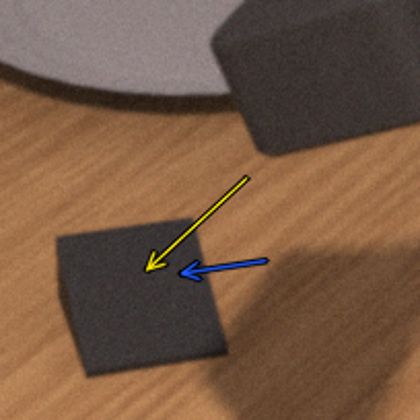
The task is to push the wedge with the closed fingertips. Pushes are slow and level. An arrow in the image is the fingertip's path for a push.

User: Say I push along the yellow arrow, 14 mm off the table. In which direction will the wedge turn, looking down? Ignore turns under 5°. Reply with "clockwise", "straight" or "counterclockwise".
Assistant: clockwise
